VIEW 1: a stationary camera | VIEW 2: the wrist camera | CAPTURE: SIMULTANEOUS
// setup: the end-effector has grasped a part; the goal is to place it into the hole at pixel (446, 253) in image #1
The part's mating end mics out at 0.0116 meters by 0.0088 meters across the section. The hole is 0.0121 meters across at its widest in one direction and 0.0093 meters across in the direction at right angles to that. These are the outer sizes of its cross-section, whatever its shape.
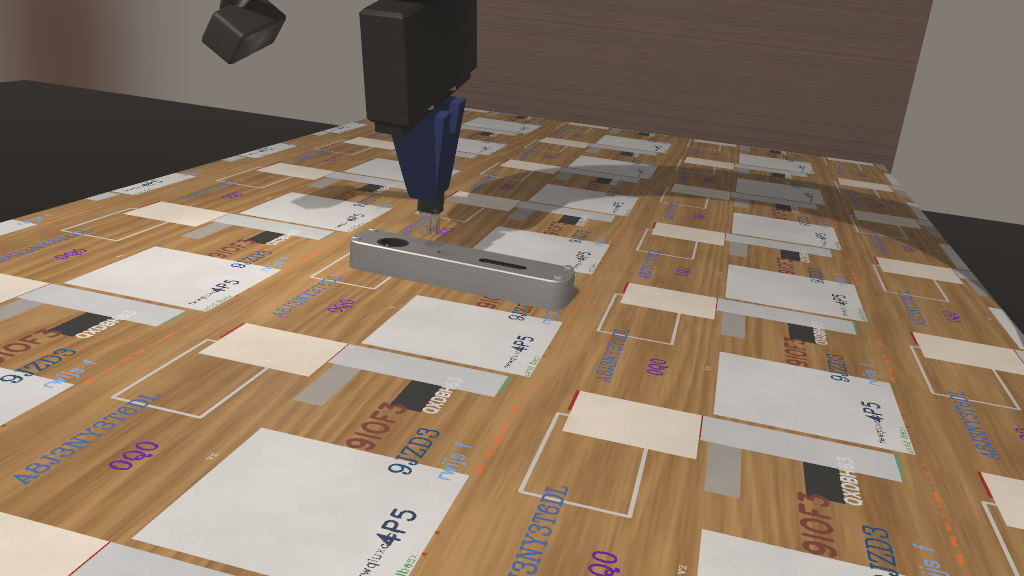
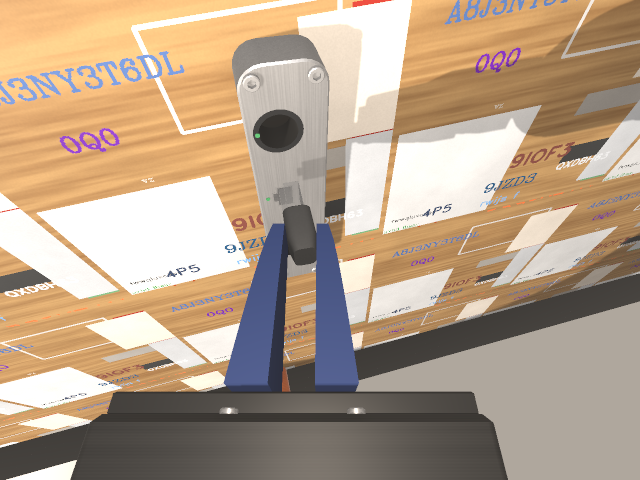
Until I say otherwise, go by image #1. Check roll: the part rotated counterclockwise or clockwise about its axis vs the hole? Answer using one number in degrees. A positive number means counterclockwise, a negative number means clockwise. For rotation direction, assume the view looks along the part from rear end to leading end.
1
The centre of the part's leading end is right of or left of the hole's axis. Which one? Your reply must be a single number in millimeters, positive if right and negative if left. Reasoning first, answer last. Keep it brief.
Leading end at x=429, y=233, hole at x=446, y=253
Gap along the axis ≈ 10.1 mm
Pushed straight in, it lands at x=428, y=248
Its miss has a component of 19.0 px left
Scale that way ≈ 1.57 px/mm
Offset = 19.0 / 1.57 = 12.1 mm
Final answer: -12.1
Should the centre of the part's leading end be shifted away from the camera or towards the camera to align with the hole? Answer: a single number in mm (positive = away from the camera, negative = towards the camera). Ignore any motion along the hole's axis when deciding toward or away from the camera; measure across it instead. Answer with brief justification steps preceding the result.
Image #1: leading end at x=429, y=233, hole at x=446, y=253
Image #2: leading end at x=291, y=190, hole at x=285, y=195
Let g be the gap along the axis, d the offset away from image #1's camera, and s the offset to the right in image #1
s ≈ -12.1 mm
In image #1 it looks 11.7 mm out along the axis: 0.95 g + 0.3 d = 11.7
In image #2 it looks 3.1 mm across the axis (right is positive): 0.96 d + 0.28 s = 3.1
Solving: g = 10.2 mm, d = 6.8 mm
Final answer: -6.8
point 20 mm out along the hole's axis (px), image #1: x=449, y=222
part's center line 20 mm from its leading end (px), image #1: x=430, y=203
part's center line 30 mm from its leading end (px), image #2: x=303, y=245
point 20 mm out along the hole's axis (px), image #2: x=293, y=227
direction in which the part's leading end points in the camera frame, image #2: [-0.20, -0.80, 0.56]
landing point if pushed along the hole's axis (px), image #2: x=287, y=174
